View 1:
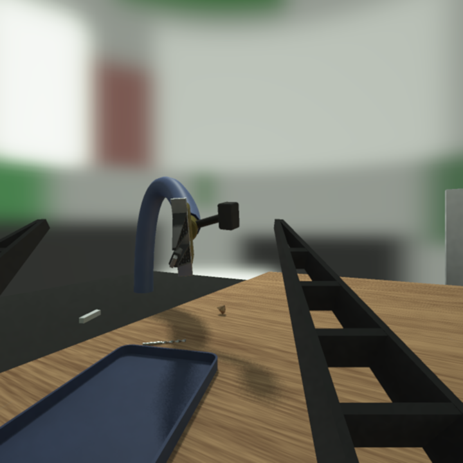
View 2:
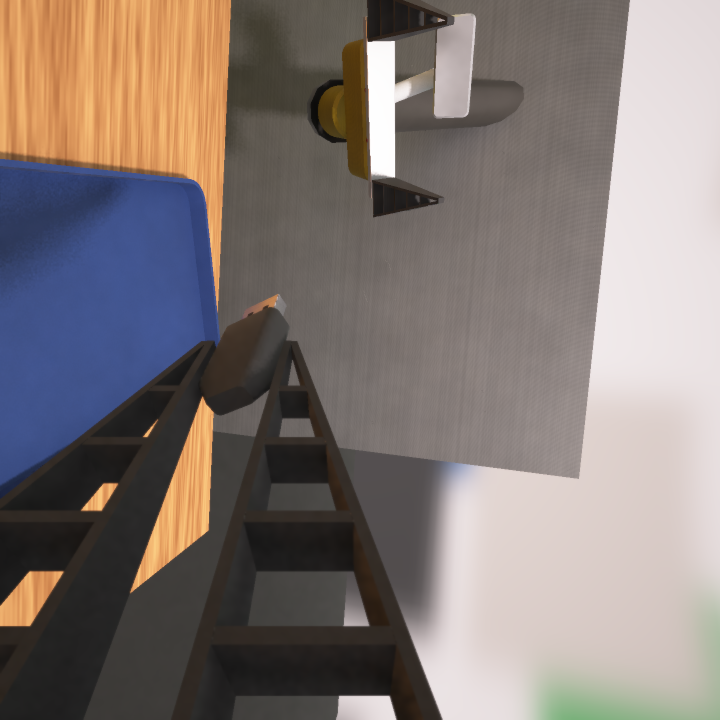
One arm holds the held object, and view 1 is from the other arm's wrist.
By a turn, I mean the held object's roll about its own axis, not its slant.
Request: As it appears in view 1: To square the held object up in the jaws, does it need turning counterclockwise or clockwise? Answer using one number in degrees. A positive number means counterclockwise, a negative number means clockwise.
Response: 27

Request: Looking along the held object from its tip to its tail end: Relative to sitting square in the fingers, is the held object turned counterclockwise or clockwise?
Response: Clockwise

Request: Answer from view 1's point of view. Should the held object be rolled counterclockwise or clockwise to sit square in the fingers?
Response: Counterclockwise

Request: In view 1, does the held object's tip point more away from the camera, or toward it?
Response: Toward

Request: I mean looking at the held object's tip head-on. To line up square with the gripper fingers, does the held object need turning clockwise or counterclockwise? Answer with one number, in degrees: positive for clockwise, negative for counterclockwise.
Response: -27
